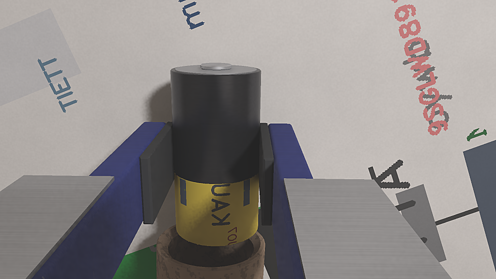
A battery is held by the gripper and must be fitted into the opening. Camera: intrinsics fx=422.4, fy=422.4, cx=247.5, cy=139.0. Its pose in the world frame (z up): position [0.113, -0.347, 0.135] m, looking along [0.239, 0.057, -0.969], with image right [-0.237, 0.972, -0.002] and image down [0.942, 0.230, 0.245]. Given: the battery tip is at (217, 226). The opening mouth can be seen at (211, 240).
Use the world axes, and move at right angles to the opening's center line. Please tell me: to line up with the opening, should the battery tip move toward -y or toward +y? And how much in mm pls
-y, 1.4 mm
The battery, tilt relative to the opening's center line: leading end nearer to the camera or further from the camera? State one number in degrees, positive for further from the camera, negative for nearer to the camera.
1
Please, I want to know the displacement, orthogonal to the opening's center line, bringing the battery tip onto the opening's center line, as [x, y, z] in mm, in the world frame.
[0.3, -1.4, 4.4]
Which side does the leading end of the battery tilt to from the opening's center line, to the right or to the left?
right
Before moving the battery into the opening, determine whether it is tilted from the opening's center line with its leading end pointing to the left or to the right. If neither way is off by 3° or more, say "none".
none
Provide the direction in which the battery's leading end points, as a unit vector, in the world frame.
[0.97, 0.22, -0.03]
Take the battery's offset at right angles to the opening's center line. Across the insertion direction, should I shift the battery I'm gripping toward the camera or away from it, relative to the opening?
I should shift it toward the camera.
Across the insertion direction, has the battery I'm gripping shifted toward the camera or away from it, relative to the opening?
It has shifted away from the camera.
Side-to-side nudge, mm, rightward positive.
-1.7 mm
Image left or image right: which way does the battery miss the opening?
Image right
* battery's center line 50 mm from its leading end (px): (216, 68)
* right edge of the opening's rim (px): (254, 241)
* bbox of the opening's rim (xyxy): [168, 222, 253, 263]
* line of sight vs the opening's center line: 62°
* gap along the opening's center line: 2.8 mm
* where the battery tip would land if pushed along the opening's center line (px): (217, 234)
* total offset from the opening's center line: 4.6 mm
